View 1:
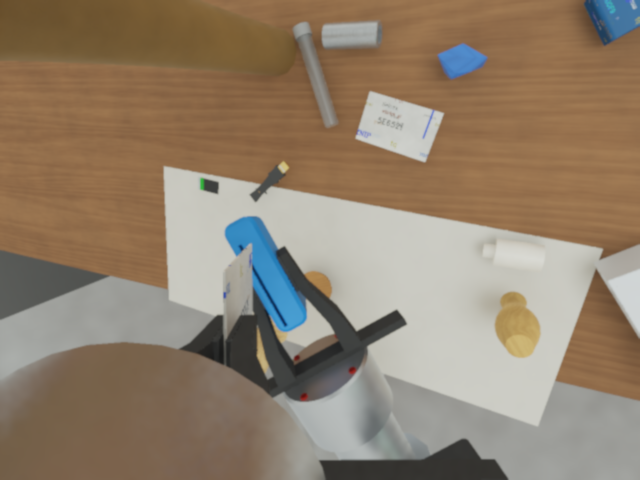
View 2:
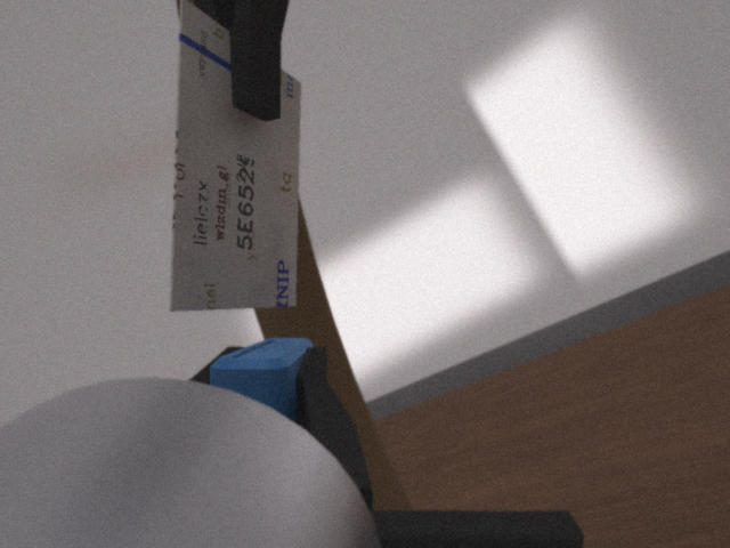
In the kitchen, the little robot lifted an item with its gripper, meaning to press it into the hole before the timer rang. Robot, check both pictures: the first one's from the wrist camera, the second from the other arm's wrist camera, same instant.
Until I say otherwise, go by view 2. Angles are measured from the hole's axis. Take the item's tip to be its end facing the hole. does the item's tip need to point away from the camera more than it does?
no
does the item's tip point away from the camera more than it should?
yes
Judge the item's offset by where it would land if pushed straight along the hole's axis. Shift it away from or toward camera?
Toward
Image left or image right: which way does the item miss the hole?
Image left
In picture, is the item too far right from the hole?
No
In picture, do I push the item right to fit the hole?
Yes
